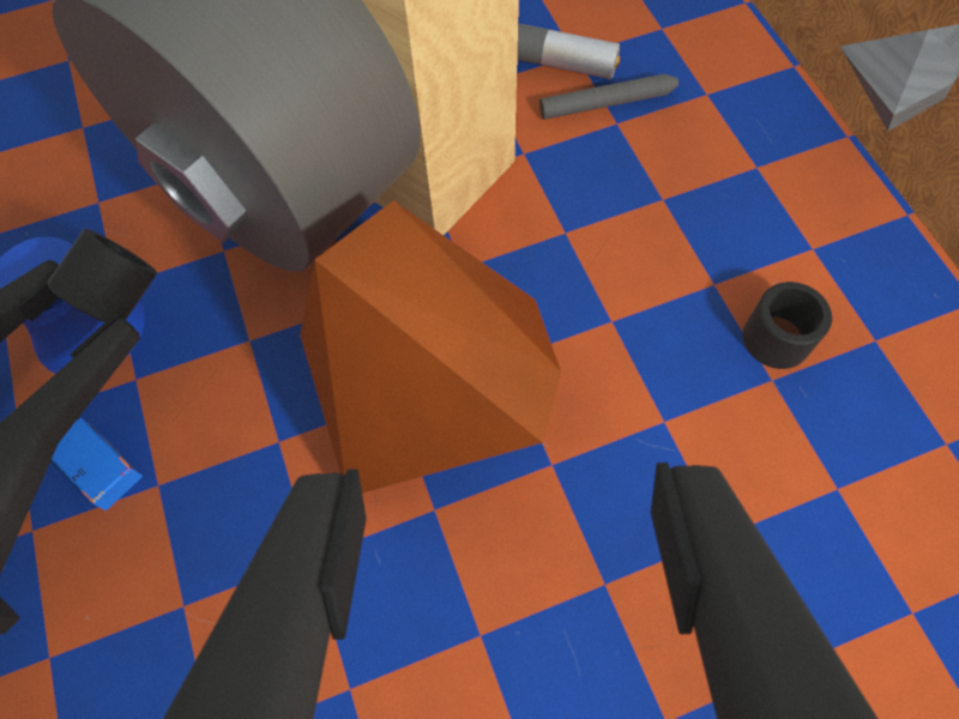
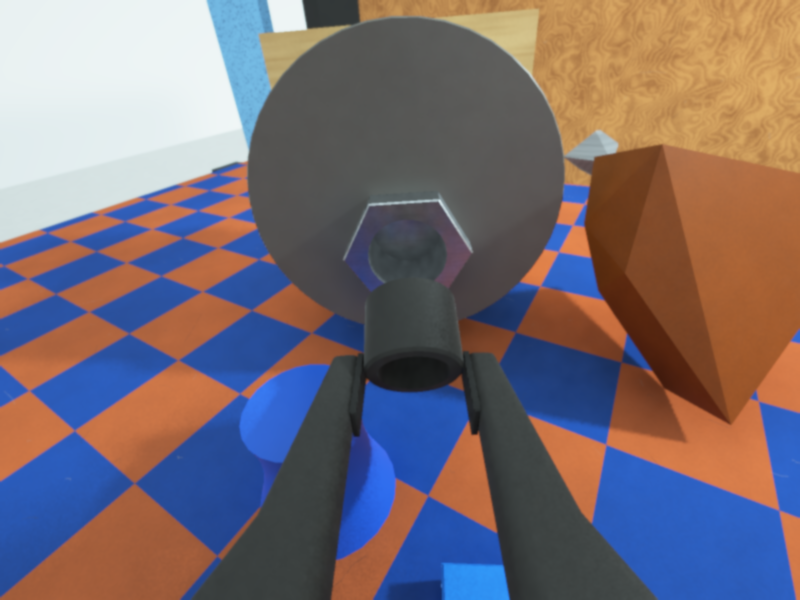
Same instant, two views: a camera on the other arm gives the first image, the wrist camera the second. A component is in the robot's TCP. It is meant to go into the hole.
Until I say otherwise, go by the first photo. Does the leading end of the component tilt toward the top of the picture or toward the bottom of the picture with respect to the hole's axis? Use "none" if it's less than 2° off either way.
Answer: up
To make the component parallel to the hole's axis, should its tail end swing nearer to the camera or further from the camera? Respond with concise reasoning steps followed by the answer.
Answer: If it were straight, the component would be seen about 83° from end-on
It's seen about 97° from end-on
Its tail end leans 97 - 83 = 14° further from the camera, so its leading end points nearer to the camera
=> nearer
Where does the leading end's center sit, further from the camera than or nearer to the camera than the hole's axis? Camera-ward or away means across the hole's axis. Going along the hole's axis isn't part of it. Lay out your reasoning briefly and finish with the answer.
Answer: The first photo: leading end at [121, 251], hole at [181, 194]
The second photo: leading end at [410, 305], hole at [407, 256]
Let g be the gap along the axis, d the offset away from the first photo's camera, and s the offset downward in the first photo
s ≈ 1.2 mm
In the first photo it looks 25.3 mm out along the axis: 0.98 g + 0.22 d = 25.3
In the second photo it looks 0.5 mm across the axis (right is positive): -0.62 d + 0.79 s = 0.5
Solving: g = 25.7 mm, d = 0.7 mm
=> further
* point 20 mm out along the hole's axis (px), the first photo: [133, 235]
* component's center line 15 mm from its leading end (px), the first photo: [94, 291]
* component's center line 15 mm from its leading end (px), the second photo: [412, 355]
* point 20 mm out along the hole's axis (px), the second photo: [407, 290]
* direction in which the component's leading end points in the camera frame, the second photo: [-0.03, -0.81, 0.59]
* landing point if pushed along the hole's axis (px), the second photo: [409, 260]
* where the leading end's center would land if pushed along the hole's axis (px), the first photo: [184, 197]
